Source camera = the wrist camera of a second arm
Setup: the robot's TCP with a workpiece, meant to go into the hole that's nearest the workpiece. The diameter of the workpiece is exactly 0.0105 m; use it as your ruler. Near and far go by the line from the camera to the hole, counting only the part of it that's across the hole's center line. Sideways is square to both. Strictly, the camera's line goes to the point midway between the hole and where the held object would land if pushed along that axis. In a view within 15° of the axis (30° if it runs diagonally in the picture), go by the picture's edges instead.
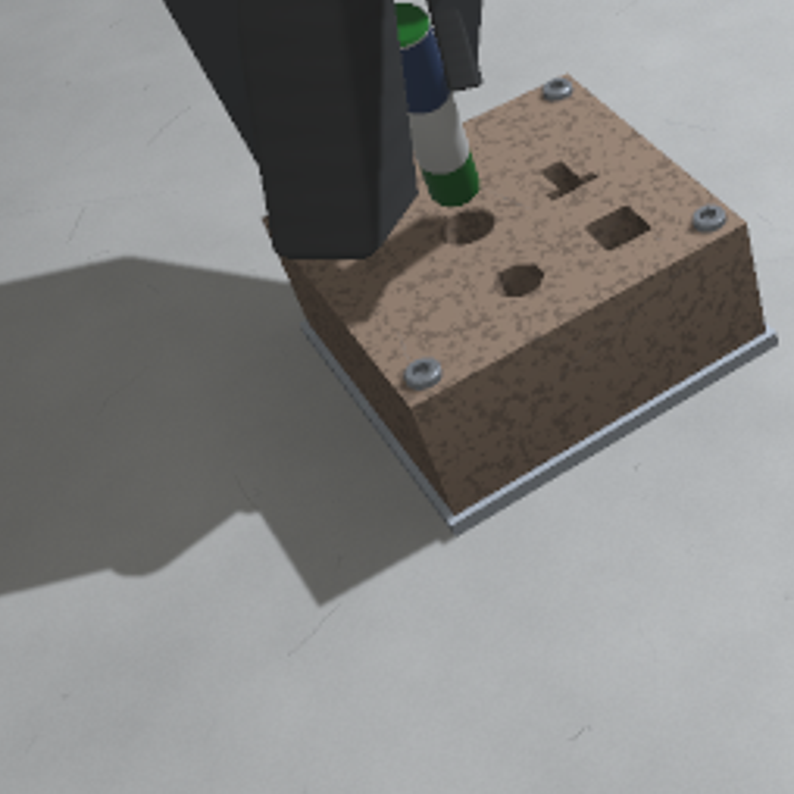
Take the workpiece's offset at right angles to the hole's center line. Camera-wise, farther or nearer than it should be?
Farther
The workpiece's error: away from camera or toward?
Away from the camera.
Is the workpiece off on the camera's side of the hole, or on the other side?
the other side
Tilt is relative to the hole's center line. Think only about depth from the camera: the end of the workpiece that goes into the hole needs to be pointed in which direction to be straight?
Toward the camera
